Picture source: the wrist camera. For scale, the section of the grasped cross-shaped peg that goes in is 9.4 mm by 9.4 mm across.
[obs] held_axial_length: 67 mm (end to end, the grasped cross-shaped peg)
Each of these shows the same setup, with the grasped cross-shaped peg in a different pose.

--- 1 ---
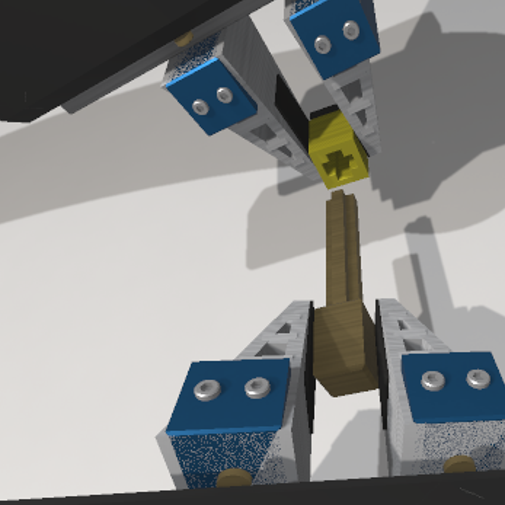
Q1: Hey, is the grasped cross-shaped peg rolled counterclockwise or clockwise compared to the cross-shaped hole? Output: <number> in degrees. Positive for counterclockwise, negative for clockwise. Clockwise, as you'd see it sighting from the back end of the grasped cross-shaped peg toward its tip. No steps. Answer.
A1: -3
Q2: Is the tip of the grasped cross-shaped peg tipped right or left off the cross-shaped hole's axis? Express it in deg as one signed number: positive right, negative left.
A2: 0
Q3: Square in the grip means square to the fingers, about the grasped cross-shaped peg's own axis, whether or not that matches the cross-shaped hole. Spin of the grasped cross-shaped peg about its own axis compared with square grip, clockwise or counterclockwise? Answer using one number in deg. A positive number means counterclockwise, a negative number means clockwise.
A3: 18
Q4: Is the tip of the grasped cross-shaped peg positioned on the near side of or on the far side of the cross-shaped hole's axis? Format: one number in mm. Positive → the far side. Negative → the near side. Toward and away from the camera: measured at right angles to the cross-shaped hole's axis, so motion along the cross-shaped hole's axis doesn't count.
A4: 4.5
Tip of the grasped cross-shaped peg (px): (341, 200)

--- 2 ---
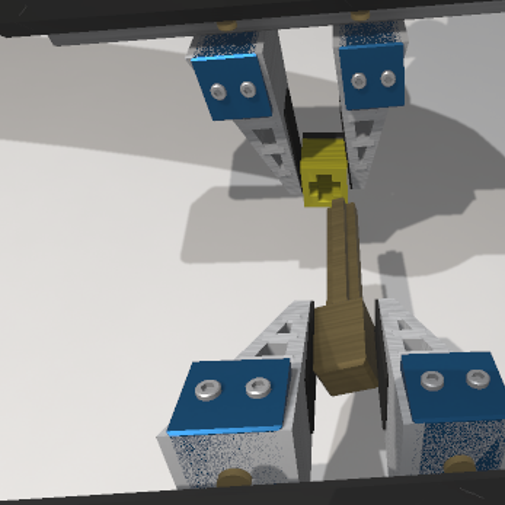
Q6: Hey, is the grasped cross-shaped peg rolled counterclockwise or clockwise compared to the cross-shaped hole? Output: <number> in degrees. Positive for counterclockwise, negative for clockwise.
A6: 17
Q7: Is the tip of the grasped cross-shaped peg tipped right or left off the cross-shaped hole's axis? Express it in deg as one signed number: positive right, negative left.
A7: 0
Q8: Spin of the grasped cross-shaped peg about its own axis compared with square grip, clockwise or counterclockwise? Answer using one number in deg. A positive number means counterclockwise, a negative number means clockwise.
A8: 17
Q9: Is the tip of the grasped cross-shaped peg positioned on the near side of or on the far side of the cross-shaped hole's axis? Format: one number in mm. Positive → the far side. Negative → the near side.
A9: 0.1
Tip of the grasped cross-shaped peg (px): (342, 208)

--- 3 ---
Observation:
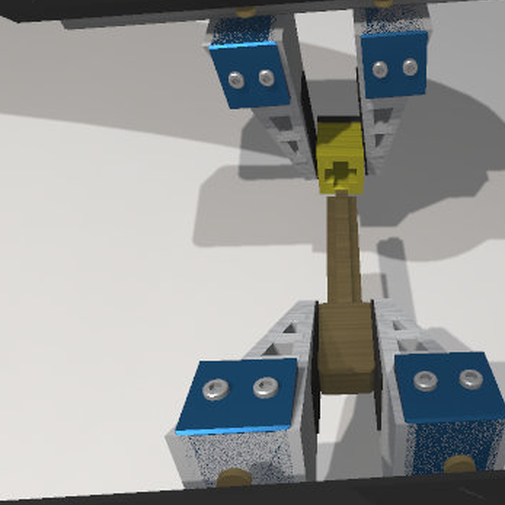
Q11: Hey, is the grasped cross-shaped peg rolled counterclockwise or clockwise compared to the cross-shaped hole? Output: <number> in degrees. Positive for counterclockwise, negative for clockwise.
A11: 0
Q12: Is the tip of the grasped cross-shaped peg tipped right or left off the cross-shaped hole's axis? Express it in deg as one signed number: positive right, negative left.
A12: 0
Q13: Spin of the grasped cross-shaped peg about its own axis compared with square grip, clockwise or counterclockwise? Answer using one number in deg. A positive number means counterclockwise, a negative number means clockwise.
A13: 0
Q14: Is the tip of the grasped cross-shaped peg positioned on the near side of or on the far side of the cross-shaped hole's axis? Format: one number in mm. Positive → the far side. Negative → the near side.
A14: 0.0
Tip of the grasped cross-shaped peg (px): (341, 200)

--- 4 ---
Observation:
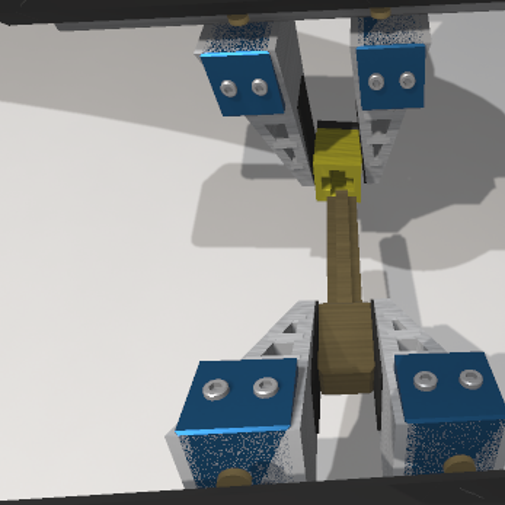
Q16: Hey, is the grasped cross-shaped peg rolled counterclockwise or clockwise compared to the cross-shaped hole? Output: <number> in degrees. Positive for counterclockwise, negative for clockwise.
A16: 0
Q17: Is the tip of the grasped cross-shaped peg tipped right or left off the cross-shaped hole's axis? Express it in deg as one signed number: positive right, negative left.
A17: -3
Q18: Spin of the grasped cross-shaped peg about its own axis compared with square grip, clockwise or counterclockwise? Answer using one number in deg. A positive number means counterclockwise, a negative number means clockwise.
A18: 0
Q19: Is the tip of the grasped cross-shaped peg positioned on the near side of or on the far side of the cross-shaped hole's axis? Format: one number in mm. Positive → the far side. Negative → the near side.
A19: 0.0
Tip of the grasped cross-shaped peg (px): (341, 200)

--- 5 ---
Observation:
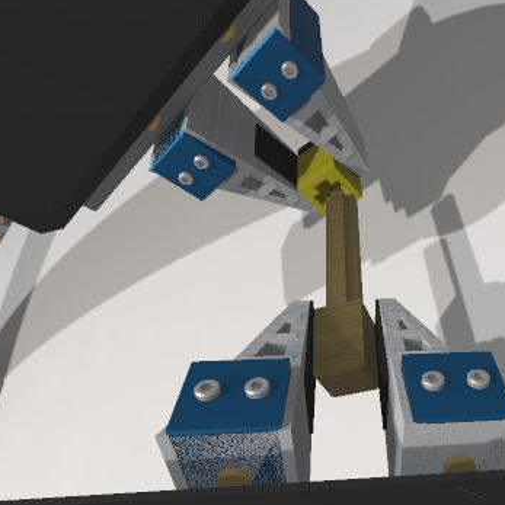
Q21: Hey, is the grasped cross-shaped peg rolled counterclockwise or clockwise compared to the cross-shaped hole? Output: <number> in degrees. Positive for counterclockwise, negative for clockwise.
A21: -19
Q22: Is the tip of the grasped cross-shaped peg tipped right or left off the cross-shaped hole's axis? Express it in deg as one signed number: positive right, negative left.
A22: 2
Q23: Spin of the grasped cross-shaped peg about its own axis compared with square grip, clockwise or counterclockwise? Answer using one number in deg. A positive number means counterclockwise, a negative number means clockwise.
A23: 18
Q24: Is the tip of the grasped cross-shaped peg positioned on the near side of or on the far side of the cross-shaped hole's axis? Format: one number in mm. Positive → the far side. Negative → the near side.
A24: -2.2
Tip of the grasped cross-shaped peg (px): (341, 200)

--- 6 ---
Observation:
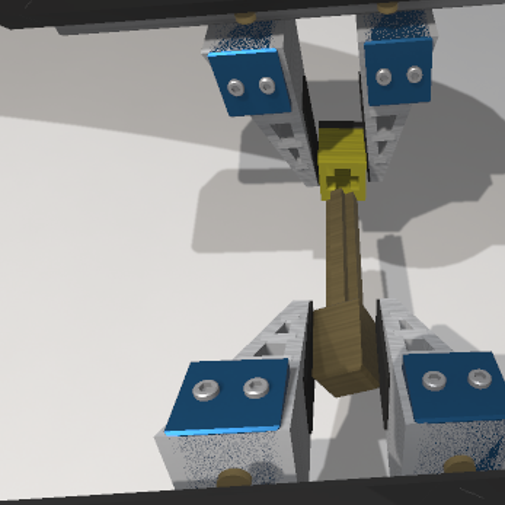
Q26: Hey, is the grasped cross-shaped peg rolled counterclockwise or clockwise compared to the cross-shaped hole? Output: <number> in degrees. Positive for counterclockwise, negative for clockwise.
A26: 23
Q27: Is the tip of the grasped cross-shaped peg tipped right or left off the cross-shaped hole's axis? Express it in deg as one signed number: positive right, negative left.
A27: 0
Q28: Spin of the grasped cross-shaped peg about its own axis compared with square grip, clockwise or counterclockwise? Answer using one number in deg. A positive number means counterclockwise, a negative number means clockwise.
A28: 23
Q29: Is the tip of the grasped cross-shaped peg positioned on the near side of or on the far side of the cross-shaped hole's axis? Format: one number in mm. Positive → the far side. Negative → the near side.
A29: 0.2
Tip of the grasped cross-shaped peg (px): (341, 199)

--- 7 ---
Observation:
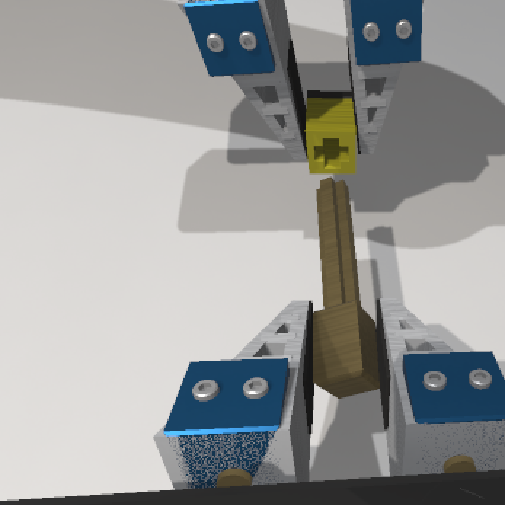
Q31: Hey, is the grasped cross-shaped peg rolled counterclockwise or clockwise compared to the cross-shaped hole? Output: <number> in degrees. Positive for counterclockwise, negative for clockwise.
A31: 24
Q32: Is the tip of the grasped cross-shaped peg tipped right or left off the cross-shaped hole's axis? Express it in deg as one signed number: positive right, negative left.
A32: -3
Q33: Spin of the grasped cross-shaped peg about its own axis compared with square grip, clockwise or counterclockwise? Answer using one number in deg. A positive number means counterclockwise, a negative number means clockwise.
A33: 24
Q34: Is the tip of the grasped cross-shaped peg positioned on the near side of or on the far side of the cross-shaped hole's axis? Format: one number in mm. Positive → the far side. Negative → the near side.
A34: 4.4
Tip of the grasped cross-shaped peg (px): (332, 187)

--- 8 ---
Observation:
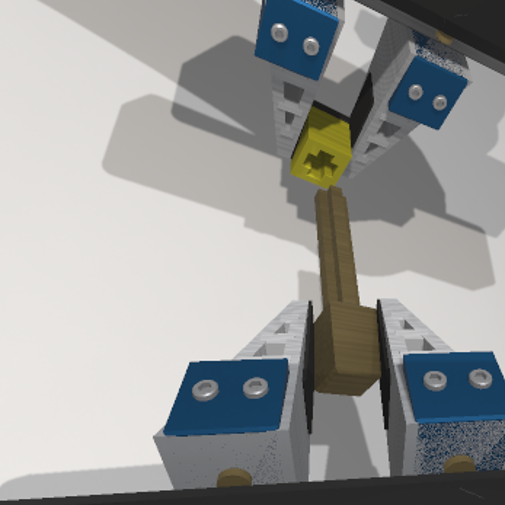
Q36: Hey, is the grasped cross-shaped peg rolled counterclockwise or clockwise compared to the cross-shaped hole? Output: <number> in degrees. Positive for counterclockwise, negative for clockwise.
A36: 3
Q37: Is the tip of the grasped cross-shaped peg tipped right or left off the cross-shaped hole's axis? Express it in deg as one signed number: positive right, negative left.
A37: -3
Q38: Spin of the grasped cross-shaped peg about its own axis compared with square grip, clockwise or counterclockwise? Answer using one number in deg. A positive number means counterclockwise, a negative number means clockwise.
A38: -25
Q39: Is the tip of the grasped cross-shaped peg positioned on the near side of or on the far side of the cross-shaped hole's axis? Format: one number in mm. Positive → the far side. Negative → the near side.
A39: 1.5
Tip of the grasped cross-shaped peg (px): (330, 196)
